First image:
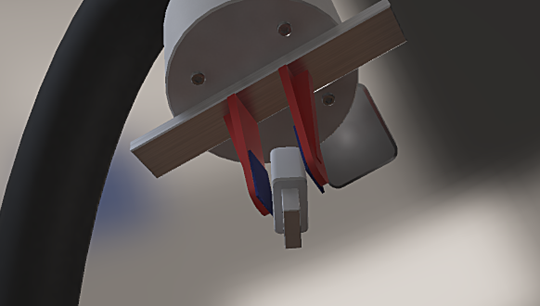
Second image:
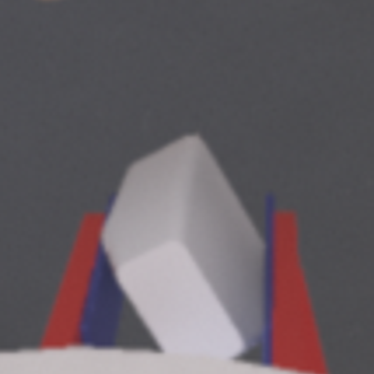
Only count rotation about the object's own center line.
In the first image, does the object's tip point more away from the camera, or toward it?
Toward
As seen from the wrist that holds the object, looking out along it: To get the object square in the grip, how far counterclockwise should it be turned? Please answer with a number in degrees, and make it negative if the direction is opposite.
-28
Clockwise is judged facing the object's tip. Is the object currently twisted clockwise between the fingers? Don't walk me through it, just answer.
Yes
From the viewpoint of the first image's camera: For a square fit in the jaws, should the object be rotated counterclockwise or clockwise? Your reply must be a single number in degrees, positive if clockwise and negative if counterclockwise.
-28
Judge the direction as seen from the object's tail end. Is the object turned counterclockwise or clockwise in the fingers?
Counterclockwise
